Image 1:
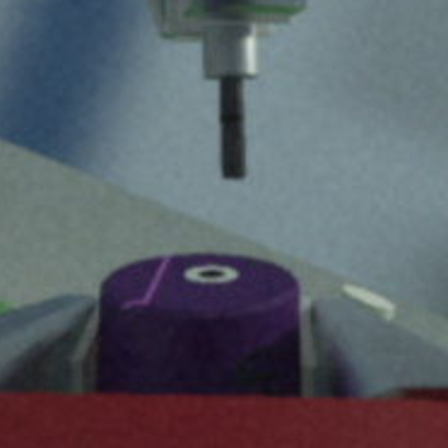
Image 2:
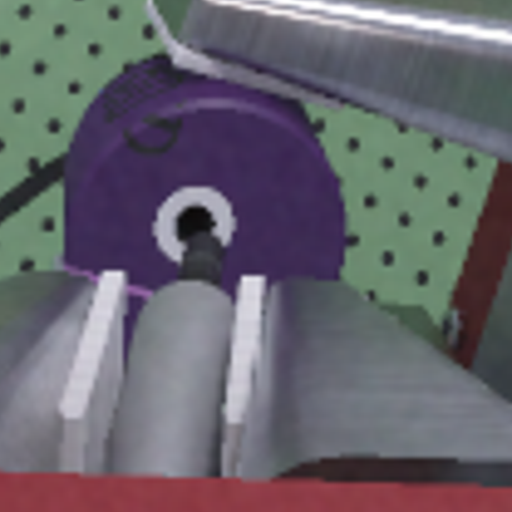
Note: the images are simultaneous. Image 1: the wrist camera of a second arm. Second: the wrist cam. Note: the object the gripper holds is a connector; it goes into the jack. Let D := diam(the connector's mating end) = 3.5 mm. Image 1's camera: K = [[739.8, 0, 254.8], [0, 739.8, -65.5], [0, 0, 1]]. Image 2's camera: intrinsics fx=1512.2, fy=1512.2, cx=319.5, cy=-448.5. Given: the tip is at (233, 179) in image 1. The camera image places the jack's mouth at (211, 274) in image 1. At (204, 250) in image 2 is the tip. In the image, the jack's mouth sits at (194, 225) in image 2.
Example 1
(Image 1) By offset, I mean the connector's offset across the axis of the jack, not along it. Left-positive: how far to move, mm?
2.9 mm
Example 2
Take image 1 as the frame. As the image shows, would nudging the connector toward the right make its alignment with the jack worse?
Yes
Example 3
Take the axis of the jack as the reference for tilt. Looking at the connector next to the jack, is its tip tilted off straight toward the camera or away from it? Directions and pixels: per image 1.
Its tip is tilted off toward the camera.
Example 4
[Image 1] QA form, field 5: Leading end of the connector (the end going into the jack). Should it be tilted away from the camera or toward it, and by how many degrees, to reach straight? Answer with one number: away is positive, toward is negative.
9.3°
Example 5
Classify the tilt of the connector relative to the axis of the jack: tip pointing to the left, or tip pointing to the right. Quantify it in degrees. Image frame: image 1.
2.5° right
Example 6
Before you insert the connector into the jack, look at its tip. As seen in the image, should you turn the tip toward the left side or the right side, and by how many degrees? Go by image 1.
The left side, 2.5 degrees
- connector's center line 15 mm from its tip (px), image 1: (230, 70)
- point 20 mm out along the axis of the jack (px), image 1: (214, 120)
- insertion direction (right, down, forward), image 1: [-0.01, 0.99, -0.16]
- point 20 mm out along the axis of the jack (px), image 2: (215, 335)
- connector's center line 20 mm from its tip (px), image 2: (181, 377)
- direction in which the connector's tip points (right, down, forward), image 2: [0.00, 0.02, 1.00]
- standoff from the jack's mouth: 12.0 mm
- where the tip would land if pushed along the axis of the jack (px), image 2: (193, 192)
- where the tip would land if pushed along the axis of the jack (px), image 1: (232, 272)
